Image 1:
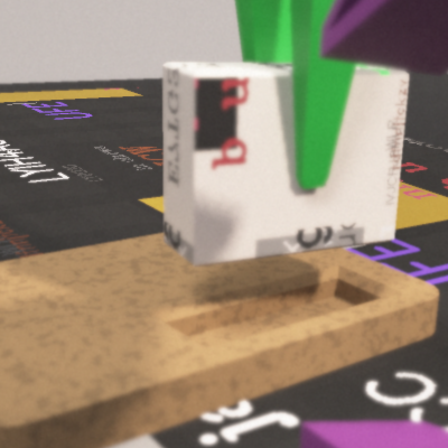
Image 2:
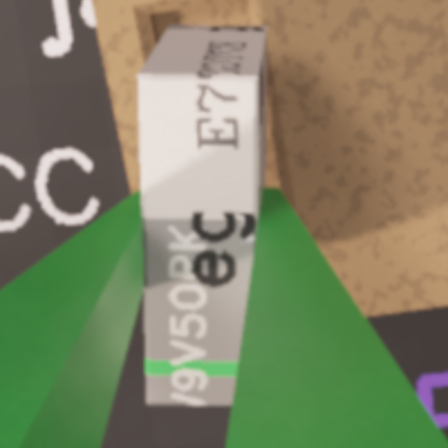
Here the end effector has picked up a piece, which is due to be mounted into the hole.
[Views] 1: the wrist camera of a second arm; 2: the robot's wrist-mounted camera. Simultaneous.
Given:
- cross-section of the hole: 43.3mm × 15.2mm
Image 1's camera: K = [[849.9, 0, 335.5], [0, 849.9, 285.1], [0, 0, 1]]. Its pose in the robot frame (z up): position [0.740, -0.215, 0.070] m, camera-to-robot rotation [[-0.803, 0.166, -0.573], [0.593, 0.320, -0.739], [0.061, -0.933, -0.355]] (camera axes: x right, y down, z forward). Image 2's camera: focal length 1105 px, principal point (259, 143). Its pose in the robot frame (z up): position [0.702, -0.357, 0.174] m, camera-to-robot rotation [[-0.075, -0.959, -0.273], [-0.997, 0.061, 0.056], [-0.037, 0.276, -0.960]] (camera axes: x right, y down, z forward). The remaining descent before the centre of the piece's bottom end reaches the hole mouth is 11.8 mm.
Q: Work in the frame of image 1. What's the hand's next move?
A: Twist the piece 10° counterclockwise, as seen from its back end. Then slide it straight in.
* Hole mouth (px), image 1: (281, 301)
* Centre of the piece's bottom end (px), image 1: (282, 243)
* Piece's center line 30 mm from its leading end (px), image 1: (289, 80)
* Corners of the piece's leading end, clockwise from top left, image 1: (167, 245), (354, 223), (389, 240), (195, 266)
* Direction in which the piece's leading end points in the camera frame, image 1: [-0.06, 0.93, 0.35]
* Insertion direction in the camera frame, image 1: [-0.06, 0.93, 0.36]
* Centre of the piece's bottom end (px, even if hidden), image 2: (219, 166)
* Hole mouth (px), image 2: (222, 144)
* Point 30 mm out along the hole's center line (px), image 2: (206, 208)
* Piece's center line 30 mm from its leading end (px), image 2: (201, 241)
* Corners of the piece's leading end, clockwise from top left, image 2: (174, 28), (263, 29), (261, 295), (178, 294)
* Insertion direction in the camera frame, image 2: [0.04, -0.28, 0.96]
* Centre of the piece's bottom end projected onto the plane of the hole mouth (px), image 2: (224, 144)
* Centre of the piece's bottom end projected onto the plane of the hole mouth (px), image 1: (280, 301)
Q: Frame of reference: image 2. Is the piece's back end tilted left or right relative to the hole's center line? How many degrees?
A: 0°
